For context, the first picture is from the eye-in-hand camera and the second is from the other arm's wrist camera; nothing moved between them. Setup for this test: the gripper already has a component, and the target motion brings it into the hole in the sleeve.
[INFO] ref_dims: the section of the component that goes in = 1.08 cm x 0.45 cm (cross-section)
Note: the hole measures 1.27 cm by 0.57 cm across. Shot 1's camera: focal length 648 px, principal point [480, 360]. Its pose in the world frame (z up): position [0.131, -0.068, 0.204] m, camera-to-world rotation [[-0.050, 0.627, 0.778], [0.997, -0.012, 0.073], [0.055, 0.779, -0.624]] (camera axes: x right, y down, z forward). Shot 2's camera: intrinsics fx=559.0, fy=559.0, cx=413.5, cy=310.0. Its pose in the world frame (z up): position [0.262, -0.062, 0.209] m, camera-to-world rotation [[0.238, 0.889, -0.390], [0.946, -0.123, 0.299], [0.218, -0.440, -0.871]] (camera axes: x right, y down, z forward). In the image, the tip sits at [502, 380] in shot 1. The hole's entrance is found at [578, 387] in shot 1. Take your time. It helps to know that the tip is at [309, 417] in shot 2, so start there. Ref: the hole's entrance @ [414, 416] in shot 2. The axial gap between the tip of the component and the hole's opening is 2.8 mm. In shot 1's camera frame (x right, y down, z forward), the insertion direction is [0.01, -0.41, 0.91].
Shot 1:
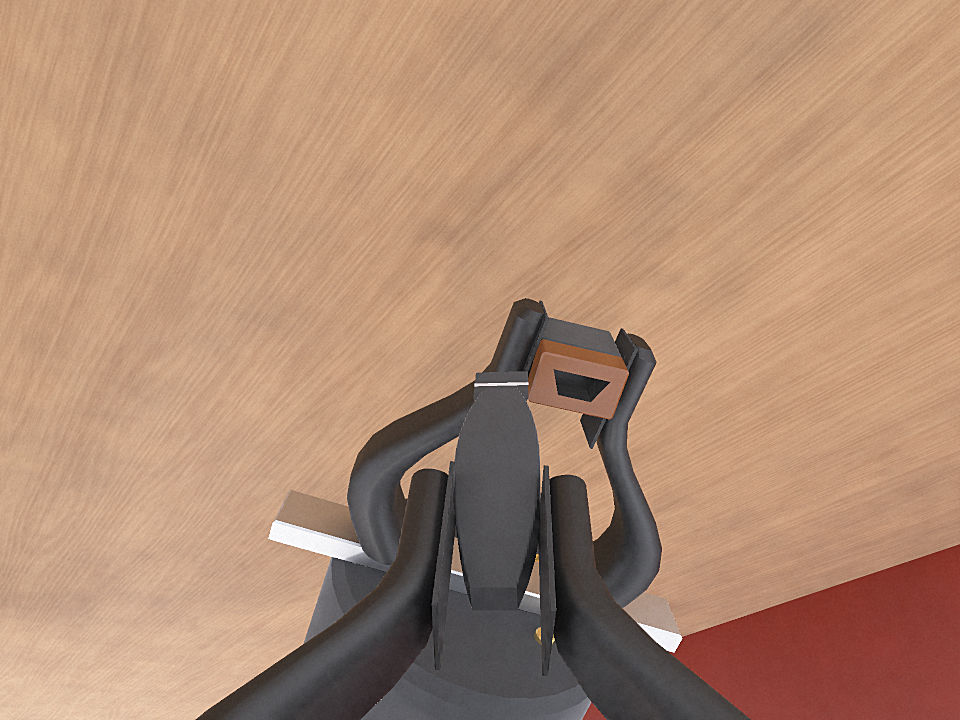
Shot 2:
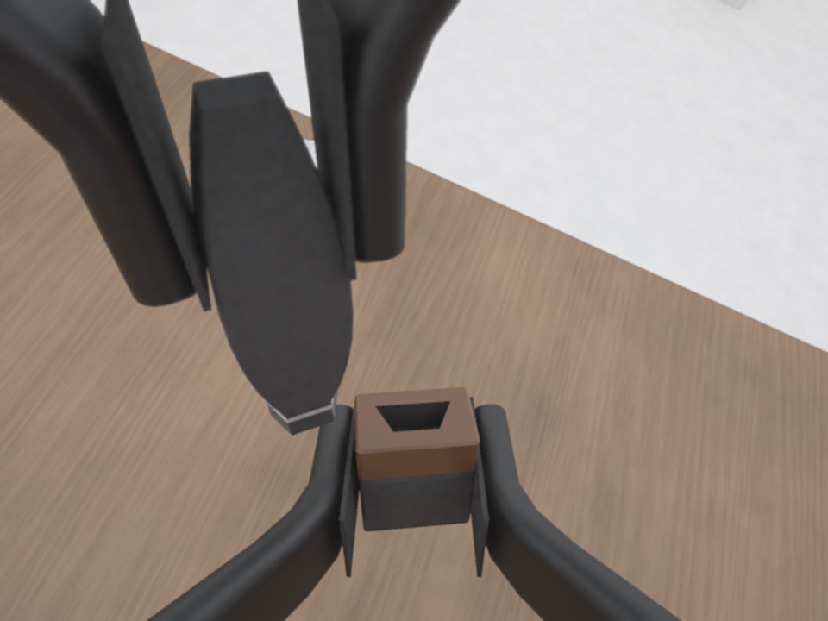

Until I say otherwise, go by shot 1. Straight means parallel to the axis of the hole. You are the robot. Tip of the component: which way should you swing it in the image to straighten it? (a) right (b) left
b
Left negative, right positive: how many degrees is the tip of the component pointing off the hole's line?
4°
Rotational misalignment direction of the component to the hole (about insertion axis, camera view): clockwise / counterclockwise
counterclockwise
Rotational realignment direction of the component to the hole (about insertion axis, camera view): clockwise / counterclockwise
clockwise
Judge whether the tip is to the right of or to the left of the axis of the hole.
Left
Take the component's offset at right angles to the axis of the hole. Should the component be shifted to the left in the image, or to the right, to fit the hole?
It should be shifted to the right.
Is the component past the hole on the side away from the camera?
No
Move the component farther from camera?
Yes
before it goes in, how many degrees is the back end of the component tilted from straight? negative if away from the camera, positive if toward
-9°
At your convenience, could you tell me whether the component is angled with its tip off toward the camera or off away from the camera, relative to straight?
Toward
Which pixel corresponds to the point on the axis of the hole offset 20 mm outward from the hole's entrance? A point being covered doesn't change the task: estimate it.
[591, 435]
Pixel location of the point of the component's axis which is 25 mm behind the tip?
[499, 462]
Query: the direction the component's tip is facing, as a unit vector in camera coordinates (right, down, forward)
[0.05, -0.56, 0.83]
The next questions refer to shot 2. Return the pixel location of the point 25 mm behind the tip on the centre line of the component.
[285, 310]
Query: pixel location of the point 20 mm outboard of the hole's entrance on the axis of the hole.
[416, 321]
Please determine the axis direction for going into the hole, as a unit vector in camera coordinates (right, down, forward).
[-0.01, 0.78, 0.62]
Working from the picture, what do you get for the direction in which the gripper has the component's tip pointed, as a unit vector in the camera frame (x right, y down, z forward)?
[-0.03, 0.66, 0.75]
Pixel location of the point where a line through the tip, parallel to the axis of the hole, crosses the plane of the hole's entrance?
[311, 429]
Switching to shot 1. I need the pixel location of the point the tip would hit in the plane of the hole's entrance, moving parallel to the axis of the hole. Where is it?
[502, 374]
